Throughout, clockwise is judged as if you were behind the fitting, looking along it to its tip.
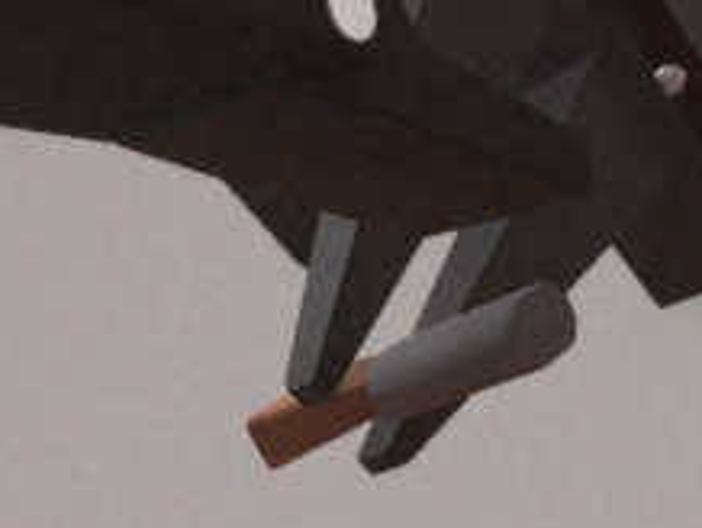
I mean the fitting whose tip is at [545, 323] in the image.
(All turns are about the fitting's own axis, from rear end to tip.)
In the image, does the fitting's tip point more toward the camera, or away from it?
toward

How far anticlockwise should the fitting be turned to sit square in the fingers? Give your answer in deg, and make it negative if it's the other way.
-22.3

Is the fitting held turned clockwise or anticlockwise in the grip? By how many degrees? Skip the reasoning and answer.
22.3 degrees anticlockwise
